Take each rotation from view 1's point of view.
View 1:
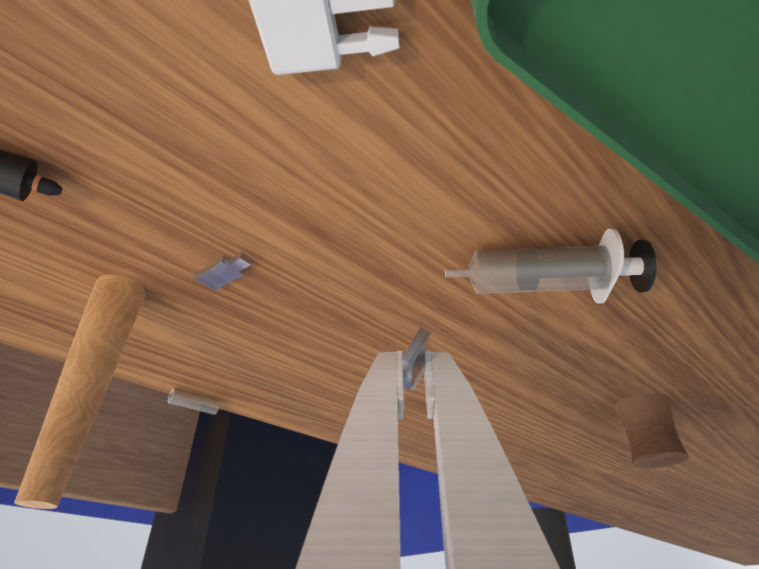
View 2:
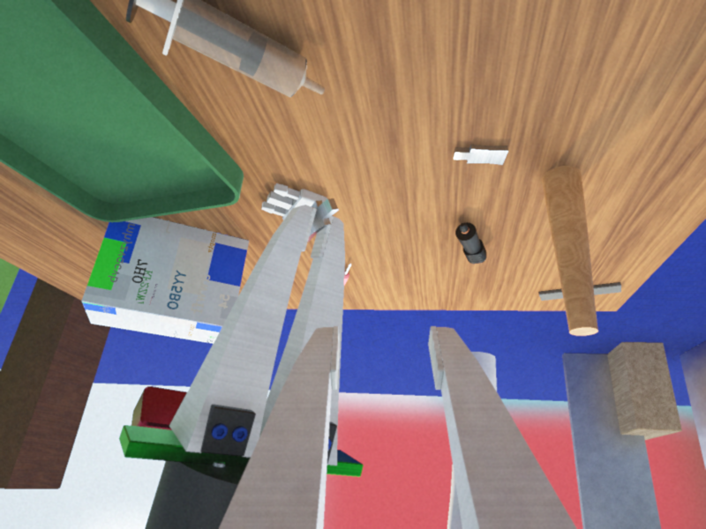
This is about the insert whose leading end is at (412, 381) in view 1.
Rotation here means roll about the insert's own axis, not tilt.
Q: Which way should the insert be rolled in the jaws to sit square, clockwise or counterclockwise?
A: counterclockwise
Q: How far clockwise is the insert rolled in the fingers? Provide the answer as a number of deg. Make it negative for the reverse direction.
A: 30
